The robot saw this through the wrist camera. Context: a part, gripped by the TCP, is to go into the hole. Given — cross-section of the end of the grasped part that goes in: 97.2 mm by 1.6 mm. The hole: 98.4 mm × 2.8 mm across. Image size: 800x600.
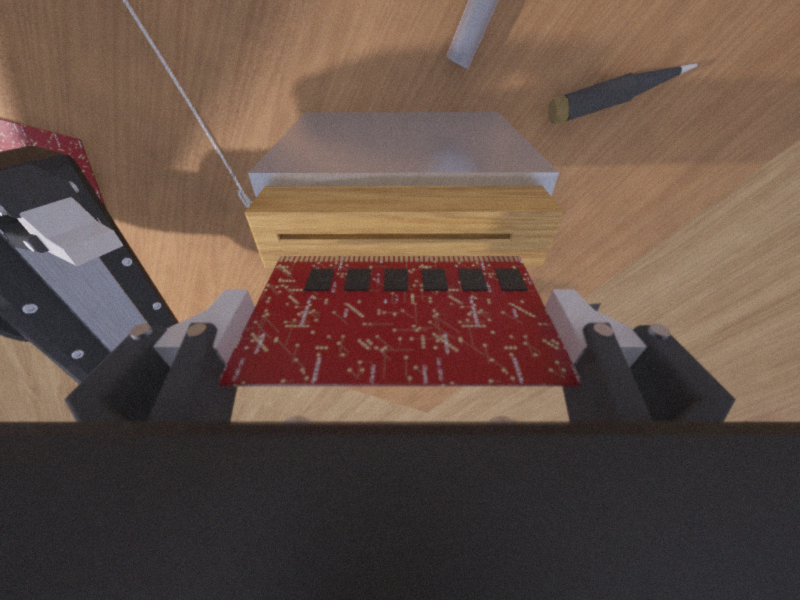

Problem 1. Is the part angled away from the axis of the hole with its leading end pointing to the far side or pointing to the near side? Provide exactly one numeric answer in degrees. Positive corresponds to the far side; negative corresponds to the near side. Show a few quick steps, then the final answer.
Leading end at [399, 257]
50 mm back along its center line: [399, 356]
If it were straight, that would be at [400, 356]
The difference has a component of 0.3 px to the near side
At about 2.12 px/mm, that's 0.3 / 2.12 = 0.1 mm
Its tail end leans asin(0.1 / 50) = 0° that way
=> 0

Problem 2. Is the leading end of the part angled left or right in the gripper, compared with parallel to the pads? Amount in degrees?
0°

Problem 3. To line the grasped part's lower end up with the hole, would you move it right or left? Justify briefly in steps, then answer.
Leading end at [399, 257], hole at [395, 237]
Gap along the axis ≈ 10.2 mm
Pushed straight in, it lands at [399, 243]
Its miss has a component of 4.8 px right
Scale that way ≈ 2.33 px/mm
Offset = 4.8 / 2.33 = 2.1 mm
=> Left

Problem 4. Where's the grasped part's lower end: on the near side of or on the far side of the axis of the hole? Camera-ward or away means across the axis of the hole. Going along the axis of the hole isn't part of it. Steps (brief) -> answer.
Leading end at [399, 257], hole at [395, 237]
Gap along the axis ≈ 10.2 mm
Pushed straight in, it lands at [399, 243]
Its miss has a component of 6.2 px to the far side
Scale that way ≈ 2.02 px/mm
Offset = 6.2 / 2.02 = 3.1 mm
=> Far side

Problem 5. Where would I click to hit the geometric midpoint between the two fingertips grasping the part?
[400, 308]
